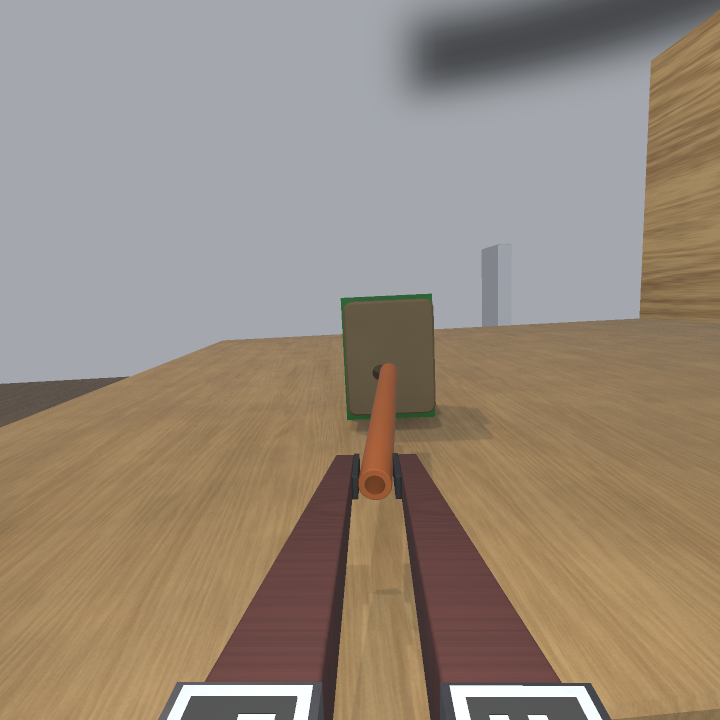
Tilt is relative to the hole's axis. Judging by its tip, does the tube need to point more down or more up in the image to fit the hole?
down
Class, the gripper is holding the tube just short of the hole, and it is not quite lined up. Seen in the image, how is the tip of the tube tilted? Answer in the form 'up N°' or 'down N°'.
up 5°
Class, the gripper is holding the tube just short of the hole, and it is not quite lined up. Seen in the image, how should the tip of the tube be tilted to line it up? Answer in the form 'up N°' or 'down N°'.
down 5°
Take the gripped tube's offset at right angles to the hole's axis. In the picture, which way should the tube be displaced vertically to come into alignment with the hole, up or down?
Down
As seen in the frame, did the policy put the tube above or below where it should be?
Above
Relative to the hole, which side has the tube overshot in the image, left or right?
Right
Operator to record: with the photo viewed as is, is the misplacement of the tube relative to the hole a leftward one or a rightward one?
Rightward
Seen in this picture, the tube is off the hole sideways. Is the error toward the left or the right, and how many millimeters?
Toward the right, 4 mm
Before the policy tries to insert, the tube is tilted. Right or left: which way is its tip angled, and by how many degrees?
Right, 4 degrees
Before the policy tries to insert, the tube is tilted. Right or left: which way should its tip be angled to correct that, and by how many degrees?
Left, 4 degrees
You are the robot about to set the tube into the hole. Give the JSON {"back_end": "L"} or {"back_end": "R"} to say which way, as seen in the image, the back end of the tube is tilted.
{"back_end": "L"}
